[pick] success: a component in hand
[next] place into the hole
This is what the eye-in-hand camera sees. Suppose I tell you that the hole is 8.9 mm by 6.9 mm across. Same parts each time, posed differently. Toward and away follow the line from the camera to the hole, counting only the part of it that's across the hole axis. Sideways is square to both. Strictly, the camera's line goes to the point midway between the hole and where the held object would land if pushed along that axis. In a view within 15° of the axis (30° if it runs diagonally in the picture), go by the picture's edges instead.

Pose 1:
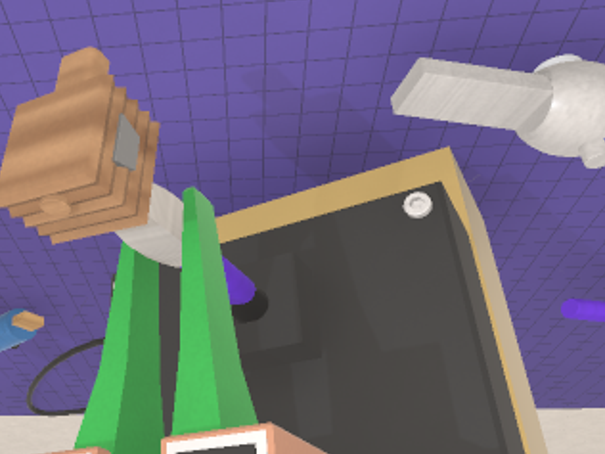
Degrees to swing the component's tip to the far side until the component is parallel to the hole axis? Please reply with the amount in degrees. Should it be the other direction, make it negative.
0
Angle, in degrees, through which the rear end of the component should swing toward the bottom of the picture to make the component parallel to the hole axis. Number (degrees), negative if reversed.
0
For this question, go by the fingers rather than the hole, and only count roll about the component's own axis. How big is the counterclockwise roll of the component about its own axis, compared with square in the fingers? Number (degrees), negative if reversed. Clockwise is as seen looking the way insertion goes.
-6
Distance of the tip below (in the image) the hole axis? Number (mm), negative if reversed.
-1.1
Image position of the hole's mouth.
(248, 306)

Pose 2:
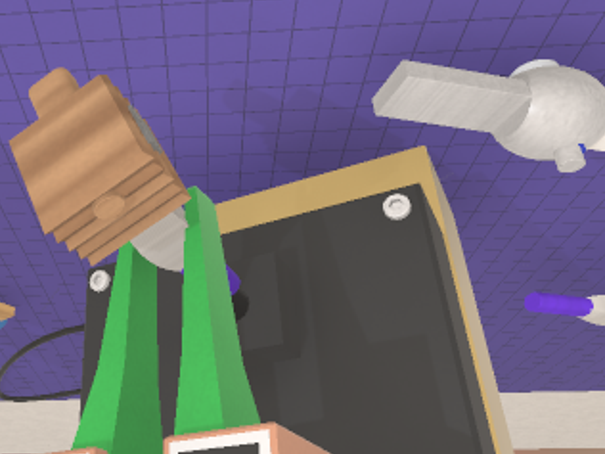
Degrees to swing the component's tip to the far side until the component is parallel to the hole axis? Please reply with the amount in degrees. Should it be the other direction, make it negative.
-5
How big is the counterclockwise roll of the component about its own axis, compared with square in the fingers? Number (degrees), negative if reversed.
+23
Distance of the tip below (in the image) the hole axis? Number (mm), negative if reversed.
-2.7
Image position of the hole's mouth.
(228, 306)

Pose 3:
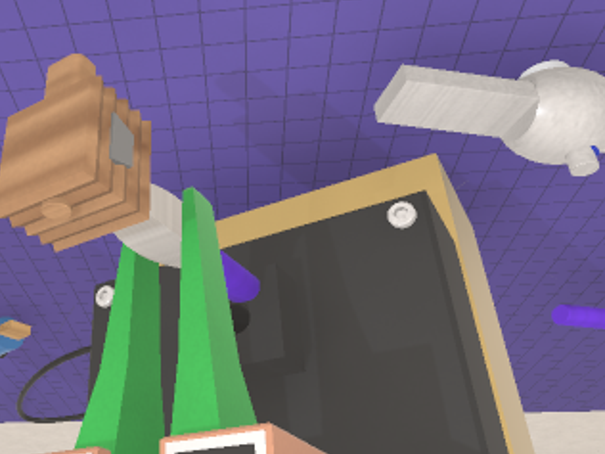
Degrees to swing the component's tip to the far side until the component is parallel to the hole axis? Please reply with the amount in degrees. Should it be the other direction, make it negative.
+1
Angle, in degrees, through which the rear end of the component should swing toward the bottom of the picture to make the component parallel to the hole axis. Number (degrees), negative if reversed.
-2
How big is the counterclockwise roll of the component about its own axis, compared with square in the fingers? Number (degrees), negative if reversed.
0
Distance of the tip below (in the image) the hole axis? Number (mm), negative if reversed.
-6.9
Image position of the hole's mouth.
(230, 319)

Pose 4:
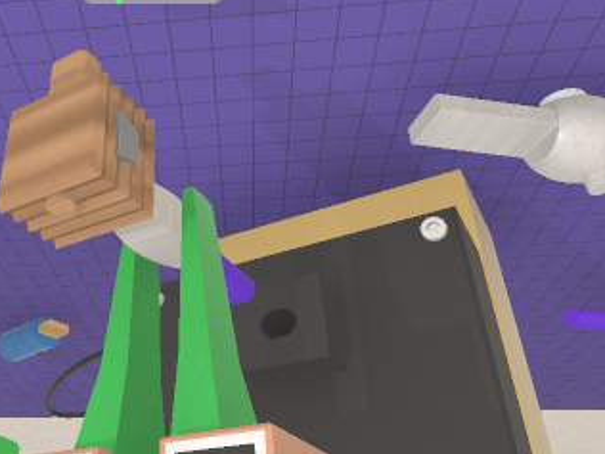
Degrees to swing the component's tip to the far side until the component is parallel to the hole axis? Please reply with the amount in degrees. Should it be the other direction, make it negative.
0
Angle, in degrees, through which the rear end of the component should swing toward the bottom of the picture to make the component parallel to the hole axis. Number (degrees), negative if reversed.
0
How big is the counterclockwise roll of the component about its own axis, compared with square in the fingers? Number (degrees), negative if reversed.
0
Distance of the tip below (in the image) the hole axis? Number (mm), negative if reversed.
0.0
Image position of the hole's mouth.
(277, 322)

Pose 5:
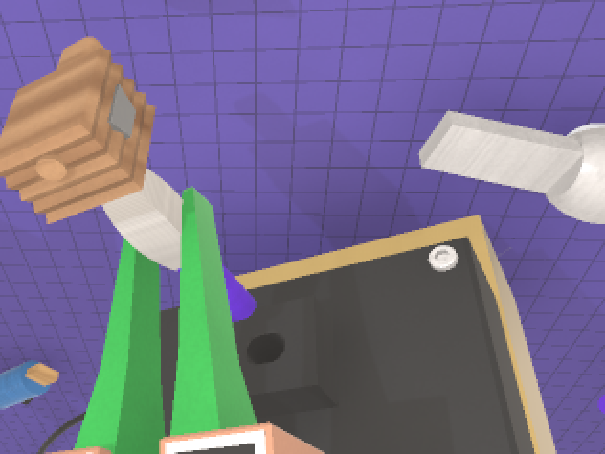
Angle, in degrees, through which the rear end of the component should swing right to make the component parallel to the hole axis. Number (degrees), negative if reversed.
+1
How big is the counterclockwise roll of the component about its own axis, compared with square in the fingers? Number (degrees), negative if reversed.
0
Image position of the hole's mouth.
(264, 347)

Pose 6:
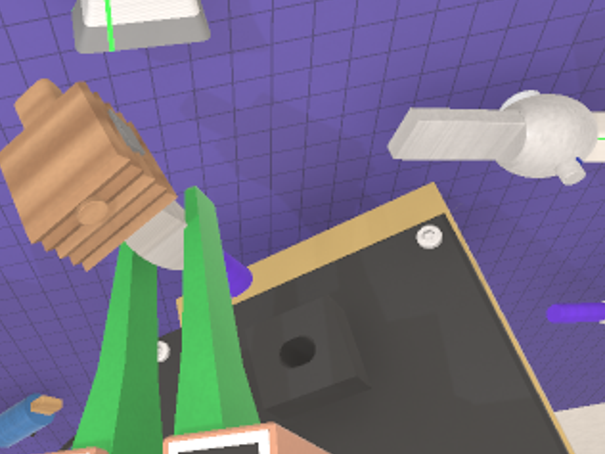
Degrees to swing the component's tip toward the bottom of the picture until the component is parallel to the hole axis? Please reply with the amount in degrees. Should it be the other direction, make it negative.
+5
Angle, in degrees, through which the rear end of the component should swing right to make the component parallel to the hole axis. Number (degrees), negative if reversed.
-1
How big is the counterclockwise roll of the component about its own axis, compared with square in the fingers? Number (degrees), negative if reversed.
+25
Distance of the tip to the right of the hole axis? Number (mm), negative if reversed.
-2.6
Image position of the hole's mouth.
(296, 351)
